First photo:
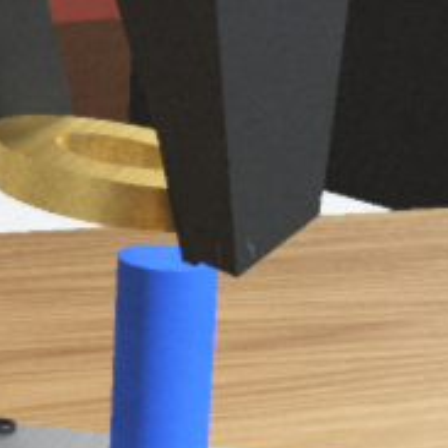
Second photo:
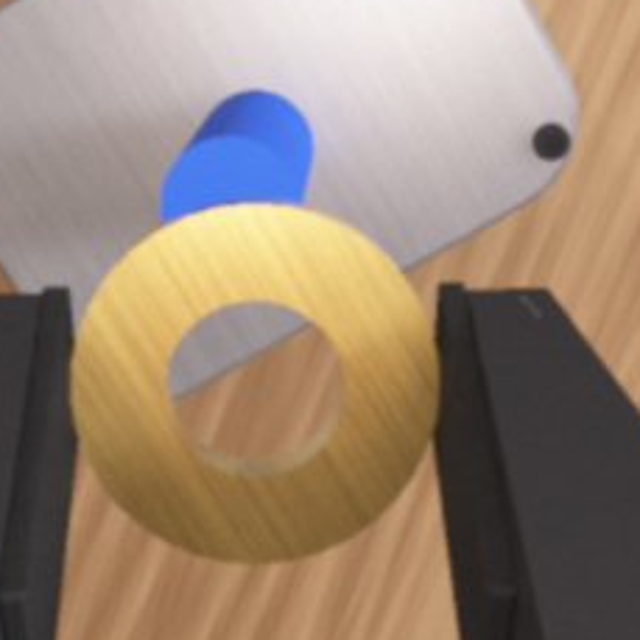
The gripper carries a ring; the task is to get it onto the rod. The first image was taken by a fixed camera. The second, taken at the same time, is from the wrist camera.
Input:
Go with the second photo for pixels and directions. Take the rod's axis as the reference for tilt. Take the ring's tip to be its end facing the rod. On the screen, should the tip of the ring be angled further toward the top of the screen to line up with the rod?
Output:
Yes
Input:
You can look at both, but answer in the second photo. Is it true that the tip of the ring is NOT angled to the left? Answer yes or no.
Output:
no
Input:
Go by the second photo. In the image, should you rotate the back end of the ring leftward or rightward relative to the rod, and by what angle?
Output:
Leftward, 5°
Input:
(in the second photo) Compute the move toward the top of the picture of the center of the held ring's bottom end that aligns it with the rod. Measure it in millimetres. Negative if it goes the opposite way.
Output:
14.0
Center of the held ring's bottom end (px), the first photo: [114, 195]
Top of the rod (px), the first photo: [168, 257]
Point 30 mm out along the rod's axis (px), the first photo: [179, 32]
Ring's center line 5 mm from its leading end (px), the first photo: [120, 157]
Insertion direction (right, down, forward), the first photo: [-0.09, 0.91, 0.40]
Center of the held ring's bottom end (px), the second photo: [254, 375]
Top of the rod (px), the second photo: [230, 206]
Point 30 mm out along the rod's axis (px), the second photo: [198, 277]
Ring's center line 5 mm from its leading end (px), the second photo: [255, 387]
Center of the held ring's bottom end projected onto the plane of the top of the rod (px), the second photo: [262, 344]
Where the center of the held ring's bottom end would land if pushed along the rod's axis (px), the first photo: [111, 278]
